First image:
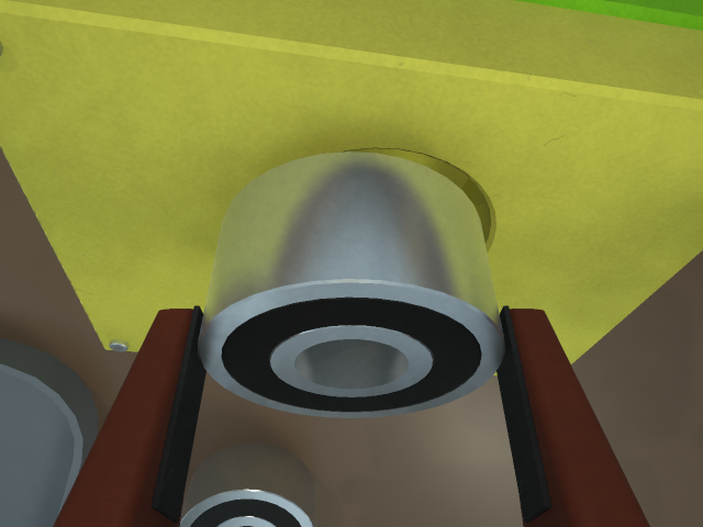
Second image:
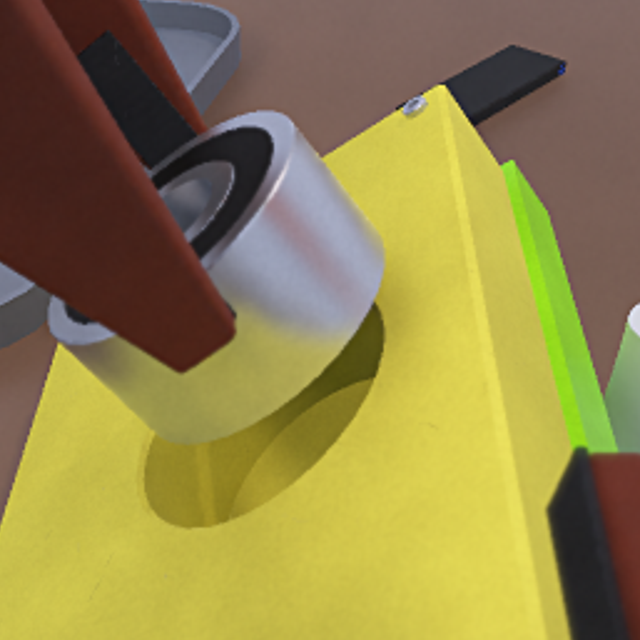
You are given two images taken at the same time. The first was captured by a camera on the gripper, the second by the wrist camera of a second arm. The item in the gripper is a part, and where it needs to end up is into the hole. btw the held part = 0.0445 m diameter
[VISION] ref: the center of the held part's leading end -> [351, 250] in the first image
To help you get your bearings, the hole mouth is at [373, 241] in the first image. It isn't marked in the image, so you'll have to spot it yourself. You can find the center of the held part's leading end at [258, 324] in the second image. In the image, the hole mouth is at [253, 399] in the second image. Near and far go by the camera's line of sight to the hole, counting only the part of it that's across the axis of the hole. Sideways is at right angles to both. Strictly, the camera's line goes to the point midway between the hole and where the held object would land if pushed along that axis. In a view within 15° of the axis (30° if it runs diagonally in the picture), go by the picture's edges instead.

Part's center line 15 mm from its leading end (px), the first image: [351, 326]
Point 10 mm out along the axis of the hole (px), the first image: [374, 283]
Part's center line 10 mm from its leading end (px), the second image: [216, 278]
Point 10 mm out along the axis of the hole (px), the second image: [212, 357]
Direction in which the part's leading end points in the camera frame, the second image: [0.61, 0.64, 0.47]
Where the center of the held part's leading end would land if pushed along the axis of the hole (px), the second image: [289, 358]
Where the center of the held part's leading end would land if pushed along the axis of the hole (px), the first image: [351, 216]

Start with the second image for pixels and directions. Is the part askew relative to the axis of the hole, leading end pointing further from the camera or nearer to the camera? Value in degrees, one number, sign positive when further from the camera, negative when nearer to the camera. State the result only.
0

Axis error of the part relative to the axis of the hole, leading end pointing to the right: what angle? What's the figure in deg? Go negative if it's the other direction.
0

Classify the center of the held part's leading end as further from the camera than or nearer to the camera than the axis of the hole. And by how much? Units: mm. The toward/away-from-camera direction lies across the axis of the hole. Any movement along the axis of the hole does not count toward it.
1.6 mm further

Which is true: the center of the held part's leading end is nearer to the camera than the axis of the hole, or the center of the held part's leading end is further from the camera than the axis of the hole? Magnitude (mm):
1.6 mm further
